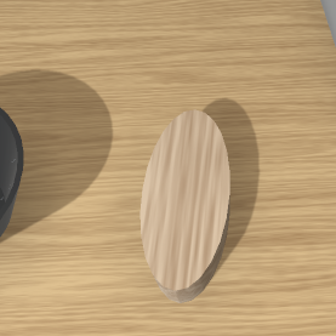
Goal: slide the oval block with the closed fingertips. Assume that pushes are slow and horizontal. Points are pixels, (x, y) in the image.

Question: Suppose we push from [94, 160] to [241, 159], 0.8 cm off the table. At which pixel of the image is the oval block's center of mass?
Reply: [187, 201]

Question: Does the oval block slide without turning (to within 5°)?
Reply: No
